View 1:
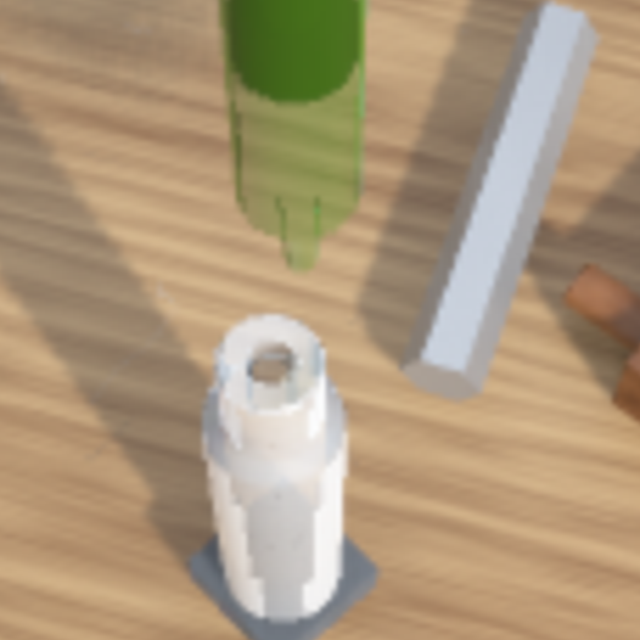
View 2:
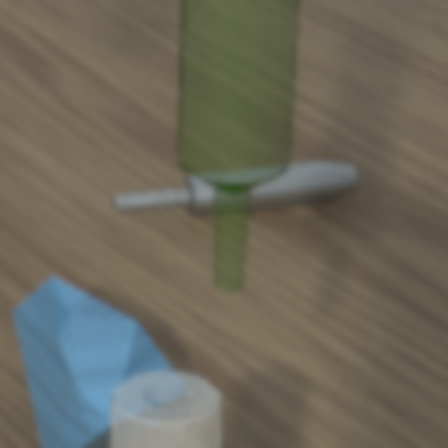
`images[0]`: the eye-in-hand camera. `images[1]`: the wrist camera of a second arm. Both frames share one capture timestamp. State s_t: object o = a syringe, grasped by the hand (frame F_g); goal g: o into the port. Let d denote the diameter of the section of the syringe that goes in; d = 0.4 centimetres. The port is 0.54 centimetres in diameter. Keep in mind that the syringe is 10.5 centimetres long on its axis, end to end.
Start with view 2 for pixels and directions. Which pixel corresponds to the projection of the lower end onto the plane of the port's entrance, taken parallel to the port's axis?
[226, 385]

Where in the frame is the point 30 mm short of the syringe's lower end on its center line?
[239, 25]

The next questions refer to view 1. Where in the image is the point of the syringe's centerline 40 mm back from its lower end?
[293, 33]

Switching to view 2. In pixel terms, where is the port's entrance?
[166, 395]

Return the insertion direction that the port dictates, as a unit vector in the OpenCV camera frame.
[0.00, 0.92, 0.38]

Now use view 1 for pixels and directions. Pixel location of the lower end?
[300, 258]

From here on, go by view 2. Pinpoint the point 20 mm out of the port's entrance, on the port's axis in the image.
[167, 231]

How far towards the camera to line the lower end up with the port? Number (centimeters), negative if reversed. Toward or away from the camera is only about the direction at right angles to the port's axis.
+0.25

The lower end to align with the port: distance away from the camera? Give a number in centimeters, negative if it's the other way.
-0.25

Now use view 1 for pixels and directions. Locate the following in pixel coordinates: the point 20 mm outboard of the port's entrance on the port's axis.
[265, 281]

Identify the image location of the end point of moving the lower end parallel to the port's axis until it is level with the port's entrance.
[301, 309]

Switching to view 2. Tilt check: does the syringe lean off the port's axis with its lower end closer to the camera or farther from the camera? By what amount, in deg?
closer, 2 deg

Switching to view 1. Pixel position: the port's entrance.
[270, 362]

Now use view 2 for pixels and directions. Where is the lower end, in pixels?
[228, 286]
